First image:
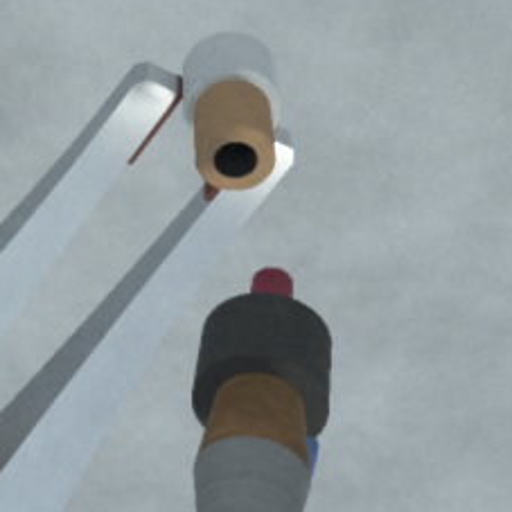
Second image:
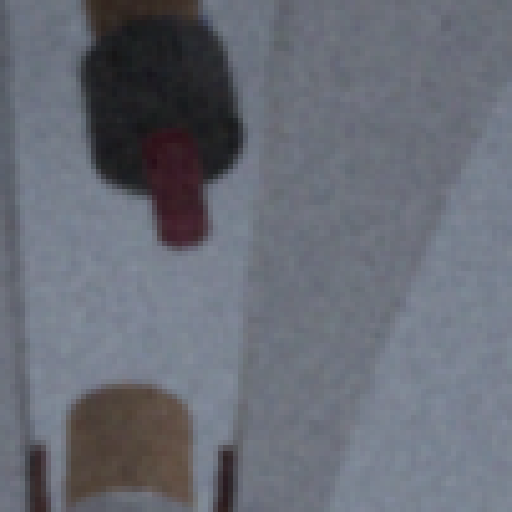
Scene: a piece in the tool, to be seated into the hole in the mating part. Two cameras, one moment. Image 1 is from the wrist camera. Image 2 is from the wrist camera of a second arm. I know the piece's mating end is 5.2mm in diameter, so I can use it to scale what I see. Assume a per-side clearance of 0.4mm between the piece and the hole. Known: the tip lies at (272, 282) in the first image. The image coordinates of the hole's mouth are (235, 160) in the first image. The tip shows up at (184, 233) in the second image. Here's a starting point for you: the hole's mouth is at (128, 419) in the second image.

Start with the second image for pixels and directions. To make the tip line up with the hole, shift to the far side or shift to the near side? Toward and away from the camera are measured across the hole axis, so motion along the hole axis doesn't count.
Far side
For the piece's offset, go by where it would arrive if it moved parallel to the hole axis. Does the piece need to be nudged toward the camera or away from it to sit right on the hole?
Away from it
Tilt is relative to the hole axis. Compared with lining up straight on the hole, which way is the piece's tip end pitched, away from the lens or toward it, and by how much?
Away from the lens, 4°
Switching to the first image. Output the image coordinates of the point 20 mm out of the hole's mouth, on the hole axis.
(242, 252)
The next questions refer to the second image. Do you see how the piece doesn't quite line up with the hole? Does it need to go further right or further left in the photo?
It needs to go further left.
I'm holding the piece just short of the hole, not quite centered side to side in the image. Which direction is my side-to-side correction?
Leftward.
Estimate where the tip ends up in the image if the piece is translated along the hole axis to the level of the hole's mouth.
(190, 408)
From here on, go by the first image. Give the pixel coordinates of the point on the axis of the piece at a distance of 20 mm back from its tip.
(260, 394)
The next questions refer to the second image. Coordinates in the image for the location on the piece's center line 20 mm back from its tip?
(156, 81)
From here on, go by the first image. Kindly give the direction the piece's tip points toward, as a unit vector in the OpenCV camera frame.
[0.22, -0.56, 0.80]
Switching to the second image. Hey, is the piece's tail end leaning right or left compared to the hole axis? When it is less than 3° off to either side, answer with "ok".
Left
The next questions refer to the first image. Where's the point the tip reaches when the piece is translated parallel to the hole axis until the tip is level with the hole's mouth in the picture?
(262, 184)
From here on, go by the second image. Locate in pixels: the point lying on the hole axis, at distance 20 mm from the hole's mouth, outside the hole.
(127, 250)
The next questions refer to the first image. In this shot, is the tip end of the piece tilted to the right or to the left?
It's tilted to the right.
